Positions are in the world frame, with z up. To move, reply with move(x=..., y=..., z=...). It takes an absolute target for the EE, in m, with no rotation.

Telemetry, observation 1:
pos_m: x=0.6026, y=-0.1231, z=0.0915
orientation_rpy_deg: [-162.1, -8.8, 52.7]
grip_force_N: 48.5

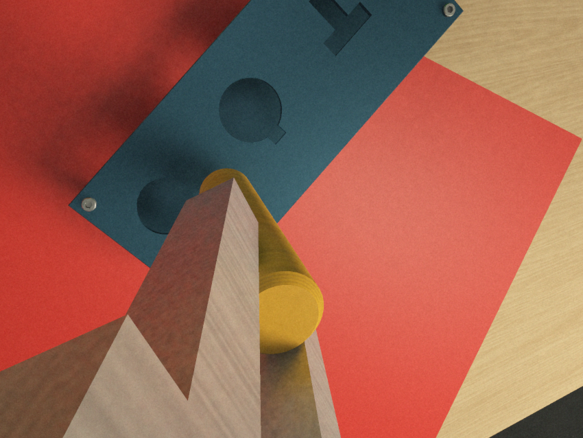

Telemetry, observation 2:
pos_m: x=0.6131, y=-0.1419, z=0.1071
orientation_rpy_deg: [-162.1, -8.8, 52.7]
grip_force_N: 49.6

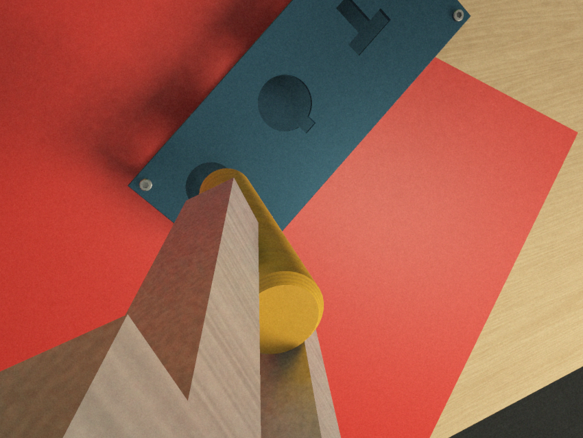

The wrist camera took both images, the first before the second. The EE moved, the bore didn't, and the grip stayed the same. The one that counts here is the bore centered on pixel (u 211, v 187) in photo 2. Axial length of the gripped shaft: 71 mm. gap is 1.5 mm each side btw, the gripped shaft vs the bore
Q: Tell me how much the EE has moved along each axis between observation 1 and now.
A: x=0.0105, y=-0.0188, z=0.0156
